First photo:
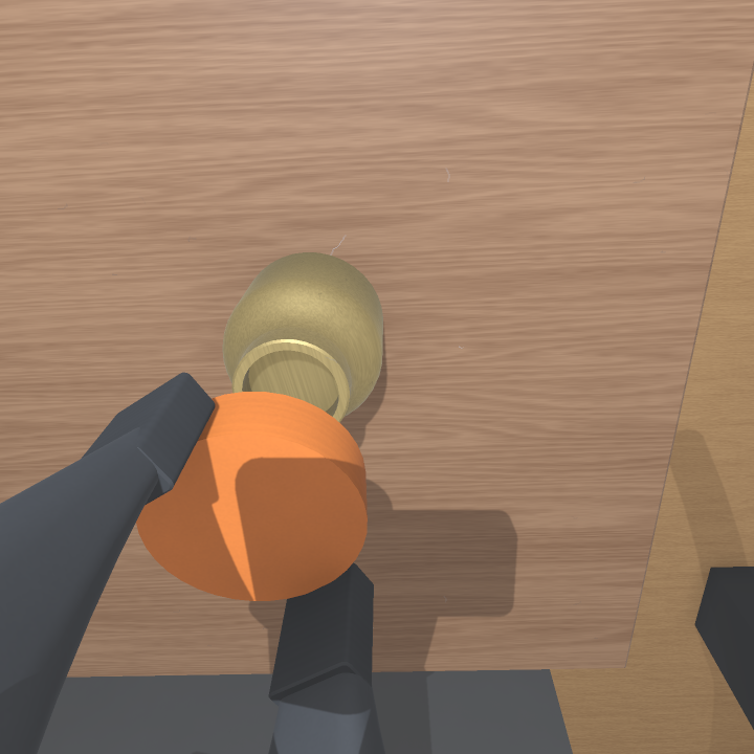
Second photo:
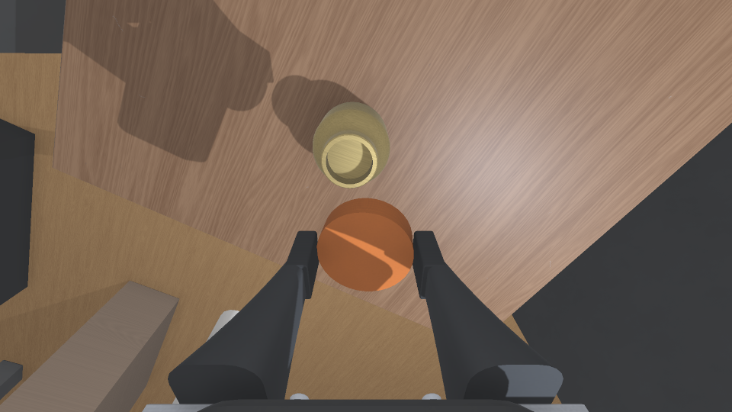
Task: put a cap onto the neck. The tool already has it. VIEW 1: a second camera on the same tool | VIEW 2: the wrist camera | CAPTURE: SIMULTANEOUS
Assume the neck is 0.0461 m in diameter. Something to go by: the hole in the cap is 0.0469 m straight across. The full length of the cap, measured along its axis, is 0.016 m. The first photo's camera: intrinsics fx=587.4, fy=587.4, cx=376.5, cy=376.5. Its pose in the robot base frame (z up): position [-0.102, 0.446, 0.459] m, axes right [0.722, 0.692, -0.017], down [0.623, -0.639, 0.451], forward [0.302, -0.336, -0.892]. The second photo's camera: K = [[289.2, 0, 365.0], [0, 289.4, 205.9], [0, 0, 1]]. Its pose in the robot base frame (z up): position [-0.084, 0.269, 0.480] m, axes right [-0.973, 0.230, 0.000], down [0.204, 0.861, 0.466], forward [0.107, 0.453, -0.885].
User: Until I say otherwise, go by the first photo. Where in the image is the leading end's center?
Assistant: (262, 477)
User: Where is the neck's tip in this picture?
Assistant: (290, 394)
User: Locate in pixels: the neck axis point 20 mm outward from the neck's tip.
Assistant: (282, 421)
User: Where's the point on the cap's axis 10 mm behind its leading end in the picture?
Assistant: (257, 506)
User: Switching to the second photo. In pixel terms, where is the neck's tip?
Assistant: (349, 162)
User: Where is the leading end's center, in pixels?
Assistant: (367, 237)
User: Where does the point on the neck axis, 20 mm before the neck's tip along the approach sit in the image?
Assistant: (348, 171)
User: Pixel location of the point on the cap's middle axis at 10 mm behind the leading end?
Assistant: (365, 247)
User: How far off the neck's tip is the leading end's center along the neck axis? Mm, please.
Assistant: 82 mm
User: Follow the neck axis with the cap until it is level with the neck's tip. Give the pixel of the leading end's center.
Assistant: (366, 182)
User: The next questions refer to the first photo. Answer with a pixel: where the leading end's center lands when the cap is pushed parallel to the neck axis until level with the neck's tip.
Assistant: (304, 345)
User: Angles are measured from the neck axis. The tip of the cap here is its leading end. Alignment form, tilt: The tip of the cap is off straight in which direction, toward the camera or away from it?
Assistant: The tip is off straight by 3° toward the camera.
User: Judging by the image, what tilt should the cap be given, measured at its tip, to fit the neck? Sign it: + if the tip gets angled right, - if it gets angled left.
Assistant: 4°
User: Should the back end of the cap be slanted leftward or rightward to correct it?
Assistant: It should be slanted leftward.
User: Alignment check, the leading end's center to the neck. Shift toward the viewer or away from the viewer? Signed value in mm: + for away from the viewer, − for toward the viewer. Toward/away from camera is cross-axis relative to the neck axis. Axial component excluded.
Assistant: 22
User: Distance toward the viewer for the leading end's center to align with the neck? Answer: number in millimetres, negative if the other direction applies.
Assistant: -22
